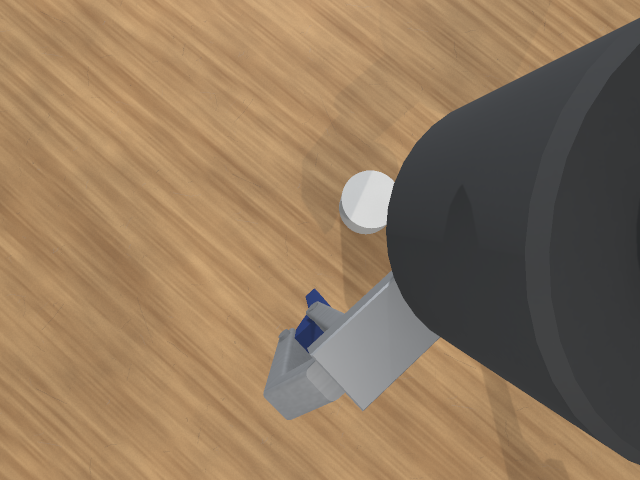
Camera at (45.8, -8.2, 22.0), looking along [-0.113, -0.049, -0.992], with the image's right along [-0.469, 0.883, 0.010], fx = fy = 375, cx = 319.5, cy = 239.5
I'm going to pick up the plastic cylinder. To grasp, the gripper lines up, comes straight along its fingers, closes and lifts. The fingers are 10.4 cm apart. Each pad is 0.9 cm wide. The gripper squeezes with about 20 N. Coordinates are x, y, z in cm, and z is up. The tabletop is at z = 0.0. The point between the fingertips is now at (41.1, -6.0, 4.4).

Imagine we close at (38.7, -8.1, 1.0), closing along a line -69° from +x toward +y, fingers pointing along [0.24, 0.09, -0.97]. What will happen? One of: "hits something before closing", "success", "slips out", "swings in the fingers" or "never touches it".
slips out
